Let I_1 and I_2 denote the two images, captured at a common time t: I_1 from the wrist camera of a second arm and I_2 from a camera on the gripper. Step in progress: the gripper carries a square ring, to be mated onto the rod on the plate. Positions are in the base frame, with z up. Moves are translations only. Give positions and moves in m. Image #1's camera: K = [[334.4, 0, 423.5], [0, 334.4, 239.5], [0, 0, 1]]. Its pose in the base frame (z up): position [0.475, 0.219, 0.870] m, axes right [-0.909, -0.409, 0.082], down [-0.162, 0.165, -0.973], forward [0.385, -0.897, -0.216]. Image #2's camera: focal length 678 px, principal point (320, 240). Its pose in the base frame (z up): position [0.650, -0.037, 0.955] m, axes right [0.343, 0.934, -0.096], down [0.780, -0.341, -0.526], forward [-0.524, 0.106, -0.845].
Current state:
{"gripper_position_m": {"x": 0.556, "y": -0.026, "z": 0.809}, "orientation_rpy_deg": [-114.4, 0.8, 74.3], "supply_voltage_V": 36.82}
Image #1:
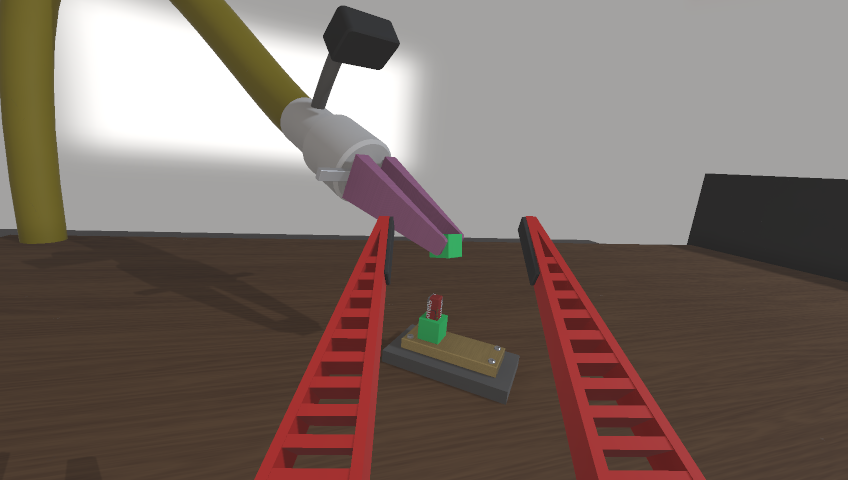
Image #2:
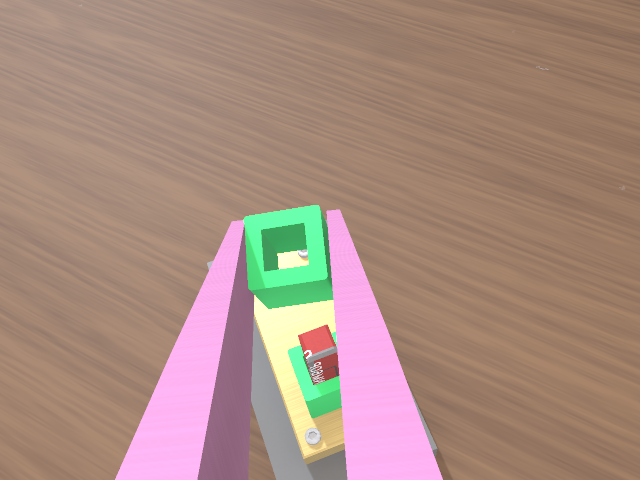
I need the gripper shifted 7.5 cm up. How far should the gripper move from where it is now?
{"x": 0.000, "y": 0.000, "z": 0.075}
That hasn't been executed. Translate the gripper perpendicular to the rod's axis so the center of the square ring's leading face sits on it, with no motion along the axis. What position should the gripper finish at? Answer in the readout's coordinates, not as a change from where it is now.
{"x": 0.562, "y": -0.027, "z": 0.809}
